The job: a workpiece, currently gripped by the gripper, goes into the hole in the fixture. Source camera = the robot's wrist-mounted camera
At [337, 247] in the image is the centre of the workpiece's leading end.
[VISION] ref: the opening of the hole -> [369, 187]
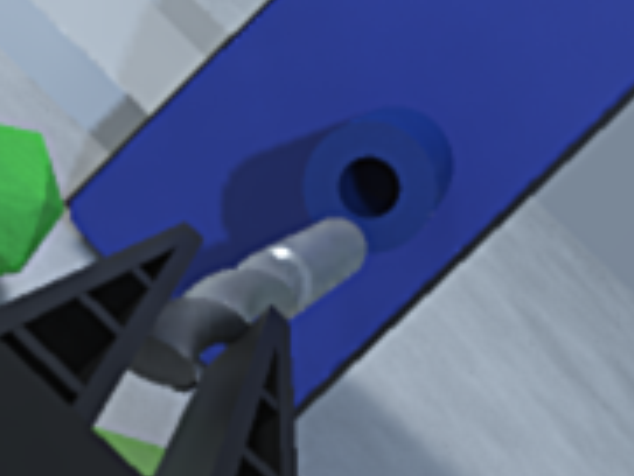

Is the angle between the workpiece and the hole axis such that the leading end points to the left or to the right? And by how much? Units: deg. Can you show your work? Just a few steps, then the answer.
Leading end at [337, 247]
50 mm back along its center line: [268, 289]
If it were straight, that would be at [281, 304]
The difference has a component of 13.1 px to the left
At about 7.45 px/mm, that's 13.1 / 7.45 = 1.8 mm
Its tail end leans asin(1.8 / 50) = 2° that way, so its leading end points to the right
Answer: Right, 2 degrees
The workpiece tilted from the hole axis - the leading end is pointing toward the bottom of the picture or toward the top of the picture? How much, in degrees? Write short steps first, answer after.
Leading end at [337, 247]
50 mm back along its center line: [268, 289]
If it were straight, that would be at [281, 304]
The difference has a component of 14.6 px toward the top of the picture
At about 7.46 px/mm, that's 14.6 / 7.46 = 2.0 mm
Its tail end leans asin(2.0 / 50) = 2° that way, so its leading end points toward the bottom of the picture
Answer: Down, 2 degrees
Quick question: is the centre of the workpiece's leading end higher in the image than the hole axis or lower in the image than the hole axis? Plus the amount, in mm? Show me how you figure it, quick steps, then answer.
Leading end at [337, 247], hole at [369, 187]
Gap along the axis ≈ 5.3 mm
Pushed straight in, it lands at [341, 242]
Its miss has a component of 55.7 px toward the bottom of the picture
Scale that way ≈ 5.97 px/mm
Offset = 55.7 / 5.97 = 9.3 mm
Answer: Lower, 9.3 mm
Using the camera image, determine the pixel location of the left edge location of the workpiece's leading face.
[313, 247]
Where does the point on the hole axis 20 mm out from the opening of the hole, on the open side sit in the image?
[352, 202]
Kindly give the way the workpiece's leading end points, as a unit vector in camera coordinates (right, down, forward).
[0.12, -0.03, 0.99]
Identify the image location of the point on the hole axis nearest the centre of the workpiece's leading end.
[365, 191]
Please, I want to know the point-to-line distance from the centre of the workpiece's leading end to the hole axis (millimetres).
10.4 mm
